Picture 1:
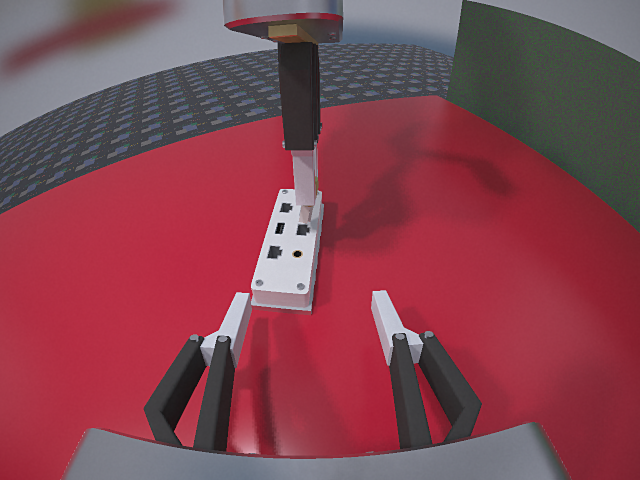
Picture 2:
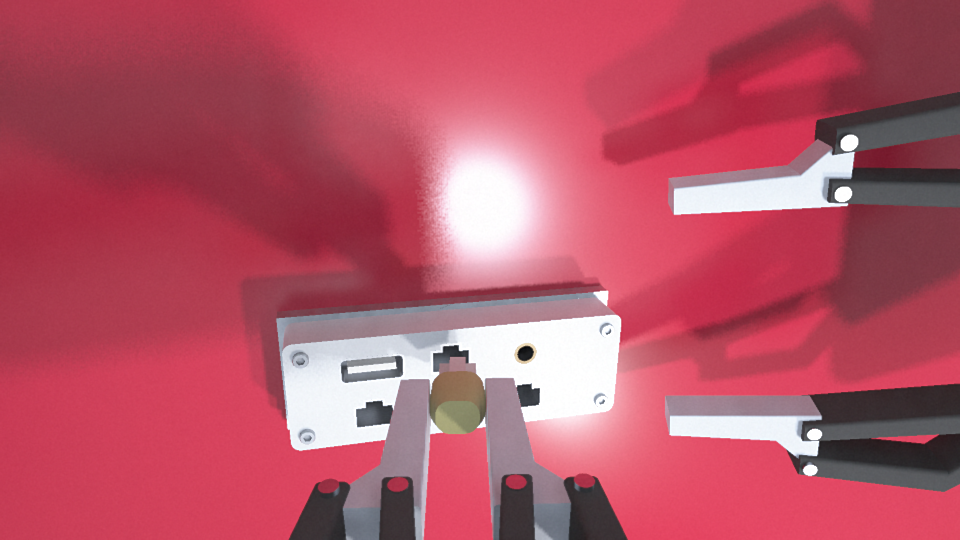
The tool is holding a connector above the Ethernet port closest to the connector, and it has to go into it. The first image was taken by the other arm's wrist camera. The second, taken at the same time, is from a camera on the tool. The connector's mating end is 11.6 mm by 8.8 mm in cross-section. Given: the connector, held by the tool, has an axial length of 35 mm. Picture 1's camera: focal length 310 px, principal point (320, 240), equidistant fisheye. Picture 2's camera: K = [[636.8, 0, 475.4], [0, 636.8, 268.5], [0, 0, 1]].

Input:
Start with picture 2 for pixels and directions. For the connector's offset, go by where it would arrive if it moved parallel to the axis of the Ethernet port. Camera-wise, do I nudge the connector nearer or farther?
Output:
farther
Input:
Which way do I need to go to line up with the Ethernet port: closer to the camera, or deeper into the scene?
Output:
Deeper into the scene.
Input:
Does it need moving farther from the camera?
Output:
Yes.
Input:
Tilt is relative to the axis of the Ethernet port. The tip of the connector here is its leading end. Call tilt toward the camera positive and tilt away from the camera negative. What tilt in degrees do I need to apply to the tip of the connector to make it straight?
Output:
+13°
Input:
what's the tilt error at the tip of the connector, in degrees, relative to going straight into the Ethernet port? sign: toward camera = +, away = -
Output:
-13°
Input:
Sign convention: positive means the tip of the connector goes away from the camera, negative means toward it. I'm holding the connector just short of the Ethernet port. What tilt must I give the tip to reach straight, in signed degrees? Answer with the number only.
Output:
-13
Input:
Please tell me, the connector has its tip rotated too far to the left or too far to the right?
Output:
Too far to the right.
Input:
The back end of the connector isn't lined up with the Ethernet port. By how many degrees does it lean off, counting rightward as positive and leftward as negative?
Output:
-8°
